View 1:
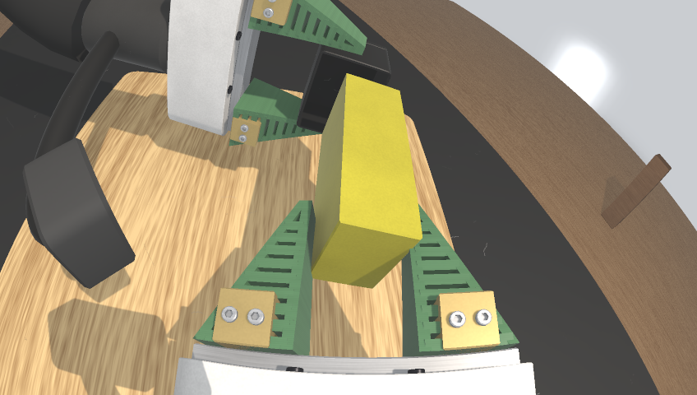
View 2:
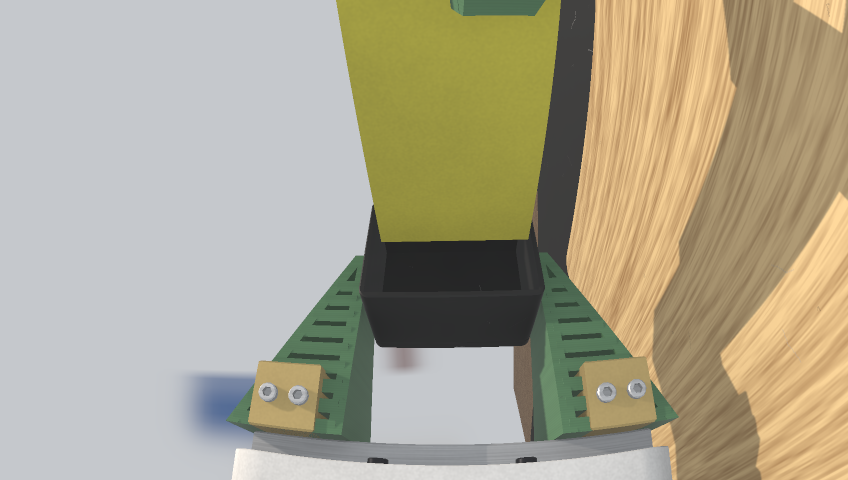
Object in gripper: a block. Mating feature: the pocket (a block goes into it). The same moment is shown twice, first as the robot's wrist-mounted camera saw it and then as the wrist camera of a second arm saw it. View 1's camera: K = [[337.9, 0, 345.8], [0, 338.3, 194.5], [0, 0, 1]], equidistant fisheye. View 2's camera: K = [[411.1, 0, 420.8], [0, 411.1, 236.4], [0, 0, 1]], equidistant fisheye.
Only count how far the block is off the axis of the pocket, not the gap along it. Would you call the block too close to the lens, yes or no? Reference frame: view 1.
No

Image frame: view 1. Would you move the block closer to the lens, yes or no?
Yes

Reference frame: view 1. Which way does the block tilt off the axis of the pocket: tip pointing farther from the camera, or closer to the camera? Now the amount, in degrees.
0.0 deg

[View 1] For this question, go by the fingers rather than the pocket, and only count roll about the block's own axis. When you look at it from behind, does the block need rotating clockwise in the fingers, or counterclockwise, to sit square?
counterclockwise

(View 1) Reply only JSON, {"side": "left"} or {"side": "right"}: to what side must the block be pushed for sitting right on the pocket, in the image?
{"side": "left"}

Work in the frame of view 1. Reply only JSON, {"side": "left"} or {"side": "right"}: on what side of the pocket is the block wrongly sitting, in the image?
{"side": "right"}

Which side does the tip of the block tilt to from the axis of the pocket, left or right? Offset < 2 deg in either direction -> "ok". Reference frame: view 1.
ok

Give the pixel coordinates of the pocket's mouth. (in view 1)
(341, 100)

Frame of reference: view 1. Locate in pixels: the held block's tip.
(359, 112)

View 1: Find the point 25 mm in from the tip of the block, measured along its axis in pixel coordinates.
(359, 143)

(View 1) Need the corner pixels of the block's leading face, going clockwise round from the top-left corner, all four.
(347, 73), (398, 90), (368, 145), (323, 132)

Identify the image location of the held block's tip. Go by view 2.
(453, 206)

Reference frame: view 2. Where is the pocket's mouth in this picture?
(451, 242)

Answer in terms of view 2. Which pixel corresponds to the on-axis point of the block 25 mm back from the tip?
(452, 136)

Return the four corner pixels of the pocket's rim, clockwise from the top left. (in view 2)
(376, 202), (523, 199), (540, 289), (363, 292)

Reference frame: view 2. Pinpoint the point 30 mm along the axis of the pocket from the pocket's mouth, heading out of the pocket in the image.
(449, 157)

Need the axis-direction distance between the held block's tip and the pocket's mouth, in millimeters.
4.0

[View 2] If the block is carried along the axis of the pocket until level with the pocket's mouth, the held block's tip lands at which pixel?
(454, 216)

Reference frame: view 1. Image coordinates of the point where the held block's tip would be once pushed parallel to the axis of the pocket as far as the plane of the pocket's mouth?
(359, 108)
